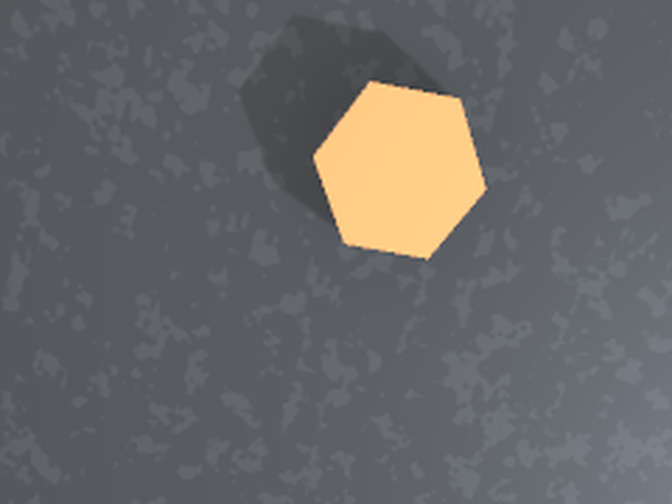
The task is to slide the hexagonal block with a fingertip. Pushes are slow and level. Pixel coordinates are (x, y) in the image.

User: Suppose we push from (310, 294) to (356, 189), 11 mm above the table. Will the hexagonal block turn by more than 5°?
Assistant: Yes
